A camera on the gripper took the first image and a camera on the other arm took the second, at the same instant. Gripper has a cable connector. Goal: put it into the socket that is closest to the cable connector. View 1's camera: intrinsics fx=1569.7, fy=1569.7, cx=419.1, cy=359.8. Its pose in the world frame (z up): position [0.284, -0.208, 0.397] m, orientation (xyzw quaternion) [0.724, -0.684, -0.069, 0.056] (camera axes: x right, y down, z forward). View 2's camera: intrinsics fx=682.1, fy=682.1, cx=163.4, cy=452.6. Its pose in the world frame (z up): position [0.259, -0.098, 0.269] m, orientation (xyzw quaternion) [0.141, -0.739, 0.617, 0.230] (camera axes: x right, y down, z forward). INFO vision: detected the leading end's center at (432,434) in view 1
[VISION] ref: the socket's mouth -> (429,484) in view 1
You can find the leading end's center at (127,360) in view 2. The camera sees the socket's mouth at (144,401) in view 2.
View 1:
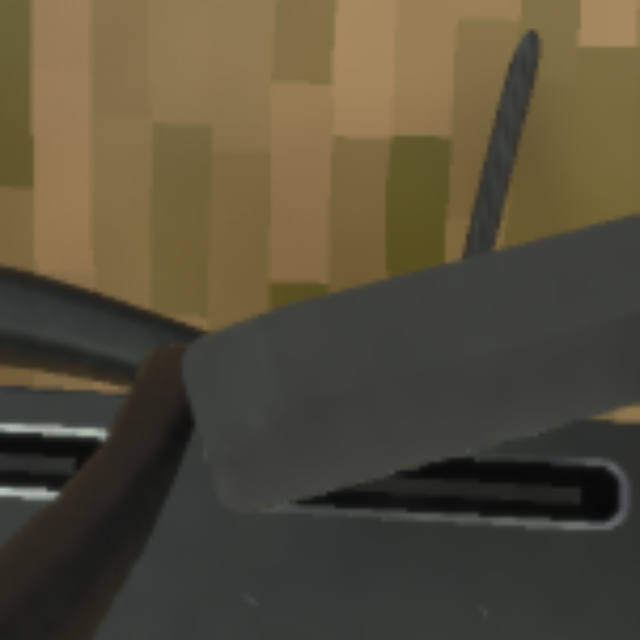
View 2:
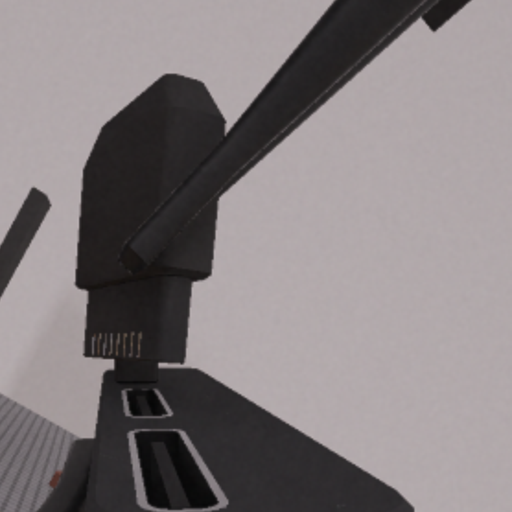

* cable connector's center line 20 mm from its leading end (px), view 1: (453,376)
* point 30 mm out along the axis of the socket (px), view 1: (435,364)
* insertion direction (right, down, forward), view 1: [-0.01, 0.36, 0.93]
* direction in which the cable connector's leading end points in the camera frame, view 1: [-0.07, 0.26, 0.96]
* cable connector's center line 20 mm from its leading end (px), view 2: (138,231)
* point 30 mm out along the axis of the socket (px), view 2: (141,206)
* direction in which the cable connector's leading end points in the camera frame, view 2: [-0.09, 0.99, 0.12]
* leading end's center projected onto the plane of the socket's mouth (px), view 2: (128,401)
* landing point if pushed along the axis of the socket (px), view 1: (430,458)

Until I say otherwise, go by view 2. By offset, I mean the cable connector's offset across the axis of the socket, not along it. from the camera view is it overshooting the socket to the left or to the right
to the left

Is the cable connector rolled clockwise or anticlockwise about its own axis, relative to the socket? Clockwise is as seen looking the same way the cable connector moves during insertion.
anticlockwise

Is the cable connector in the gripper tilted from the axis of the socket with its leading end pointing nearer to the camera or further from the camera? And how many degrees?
4° nearer

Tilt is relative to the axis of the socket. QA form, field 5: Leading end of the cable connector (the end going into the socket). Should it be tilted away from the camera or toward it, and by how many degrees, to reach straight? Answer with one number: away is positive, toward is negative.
4°

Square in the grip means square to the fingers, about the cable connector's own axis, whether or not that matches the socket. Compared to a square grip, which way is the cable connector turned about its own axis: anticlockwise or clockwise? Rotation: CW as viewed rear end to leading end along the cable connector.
anticlockwise

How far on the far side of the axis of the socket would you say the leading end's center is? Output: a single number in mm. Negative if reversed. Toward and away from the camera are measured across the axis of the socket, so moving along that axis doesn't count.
-0.1

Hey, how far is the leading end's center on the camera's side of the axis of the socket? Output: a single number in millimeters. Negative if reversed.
0.1

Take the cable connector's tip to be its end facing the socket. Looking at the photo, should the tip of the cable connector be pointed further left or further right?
It should be pointed further right.
